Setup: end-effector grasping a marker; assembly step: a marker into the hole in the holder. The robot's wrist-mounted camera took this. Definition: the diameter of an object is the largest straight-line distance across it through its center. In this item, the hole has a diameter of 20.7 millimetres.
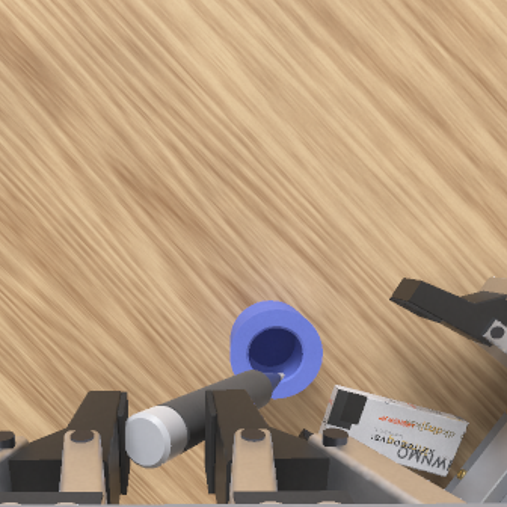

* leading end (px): (282, 375)
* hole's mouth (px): (275, 355)
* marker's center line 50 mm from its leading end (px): (228, 401)
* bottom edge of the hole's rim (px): (274, 380)
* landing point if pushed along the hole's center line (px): (280, 368)

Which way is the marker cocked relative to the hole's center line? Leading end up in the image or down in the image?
down

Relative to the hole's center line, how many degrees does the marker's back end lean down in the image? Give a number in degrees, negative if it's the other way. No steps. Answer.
-2

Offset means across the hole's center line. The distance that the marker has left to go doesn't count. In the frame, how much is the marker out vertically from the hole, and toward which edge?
5.3 mm, toward the bottom edge

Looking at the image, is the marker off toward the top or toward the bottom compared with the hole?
It's off toward the bottom of the image.

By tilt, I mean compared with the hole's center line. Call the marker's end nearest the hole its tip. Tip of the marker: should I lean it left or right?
Left.

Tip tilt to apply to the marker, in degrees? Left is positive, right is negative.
+23°
